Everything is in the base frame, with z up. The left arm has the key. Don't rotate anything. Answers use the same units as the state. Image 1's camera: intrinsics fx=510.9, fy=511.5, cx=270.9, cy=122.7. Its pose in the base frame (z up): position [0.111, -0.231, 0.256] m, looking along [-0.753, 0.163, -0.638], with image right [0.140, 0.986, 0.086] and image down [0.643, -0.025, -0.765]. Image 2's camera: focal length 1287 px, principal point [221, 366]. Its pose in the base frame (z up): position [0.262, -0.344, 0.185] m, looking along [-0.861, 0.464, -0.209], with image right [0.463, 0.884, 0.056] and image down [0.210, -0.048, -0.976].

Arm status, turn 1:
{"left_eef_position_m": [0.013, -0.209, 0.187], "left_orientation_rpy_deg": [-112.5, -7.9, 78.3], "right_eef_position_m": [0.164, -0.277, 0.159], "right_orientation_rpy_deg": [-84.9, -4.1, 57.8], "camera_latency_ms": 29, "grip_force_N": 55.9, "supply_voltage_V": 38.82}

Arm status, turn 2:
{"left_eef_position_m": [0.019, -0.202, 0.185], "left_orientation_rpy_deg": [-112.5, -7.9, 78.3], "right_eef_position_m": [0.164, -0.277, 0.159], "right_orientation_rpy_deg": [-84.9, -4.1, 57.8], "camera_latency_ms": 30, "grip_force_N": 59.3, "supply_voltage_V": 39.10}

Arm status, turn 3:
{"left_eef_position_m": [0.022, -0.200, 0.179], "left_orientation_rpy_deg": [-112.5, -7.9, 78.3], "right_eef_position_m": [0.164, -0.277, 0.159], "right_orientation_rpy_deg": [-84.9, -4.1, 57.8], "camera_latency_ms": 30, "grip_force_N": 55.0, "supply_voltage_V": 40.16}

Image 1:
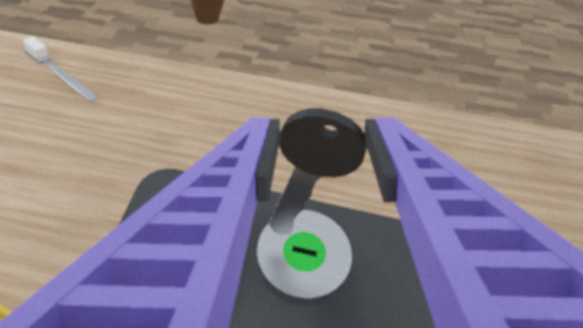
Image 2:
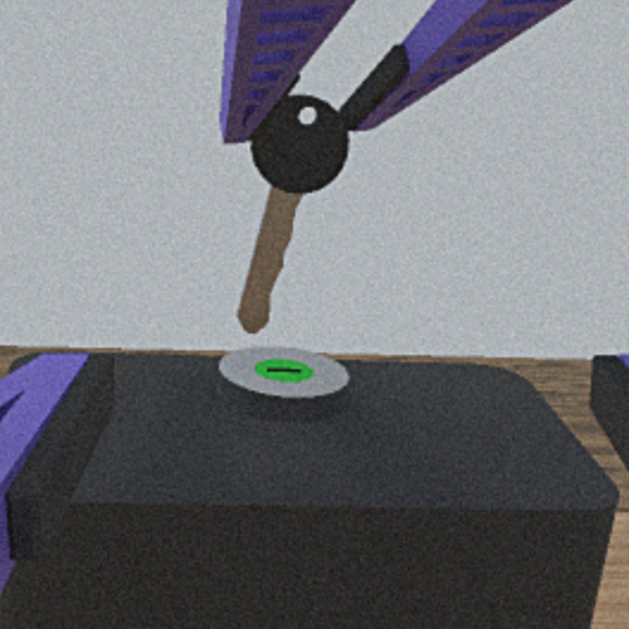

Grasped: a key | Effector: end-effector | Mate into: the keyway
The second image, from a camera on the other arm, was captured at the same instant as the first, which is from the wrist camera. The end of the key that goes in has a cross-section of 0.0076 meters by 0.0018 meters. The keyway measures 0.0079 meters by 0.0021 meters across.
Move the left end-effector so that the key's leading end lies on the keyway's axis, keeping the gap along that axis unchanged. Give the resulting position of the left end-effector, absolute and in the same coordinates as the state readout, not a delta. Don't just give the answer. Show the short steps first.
Now at [0.022, -0.200, 0.179]
Move by [0.003, 0.008, 0.000]
x: 0.022 + 0.003 = 0.025
y: -0.200 + 0.008 = -0.192
z: 0.179 + 0.000 = 0.179
Final answer: [0.025, -0.192, 0.179]
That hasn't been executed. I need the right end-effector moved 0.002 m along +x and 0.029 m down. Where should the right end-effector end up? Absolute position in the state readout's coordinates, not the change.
[0.166, -0.277, 0.130]
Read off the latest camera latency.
30 ms
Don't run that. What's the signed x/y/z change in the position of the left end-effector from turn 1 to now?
[0.009, 0.009, -0.008]
